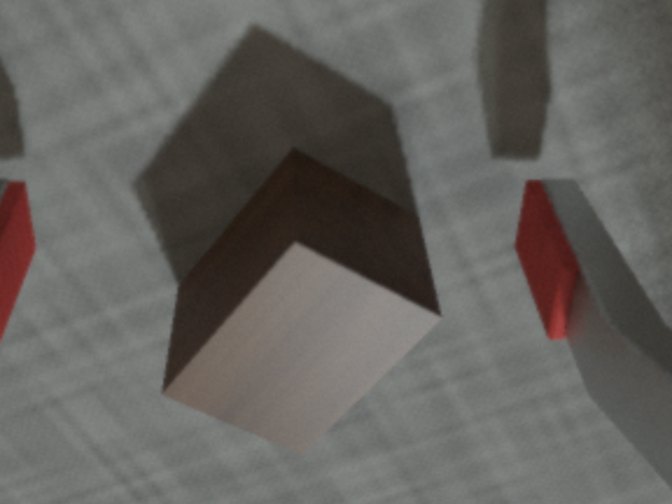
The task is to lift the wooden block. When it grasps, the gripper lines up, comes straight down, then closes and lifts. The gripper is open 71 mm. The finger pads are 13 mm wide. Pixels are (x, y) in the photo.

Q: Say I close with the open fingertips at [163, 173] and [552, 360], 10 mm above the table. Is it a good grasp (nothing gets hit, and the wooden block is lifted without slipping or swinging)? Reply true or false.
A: true
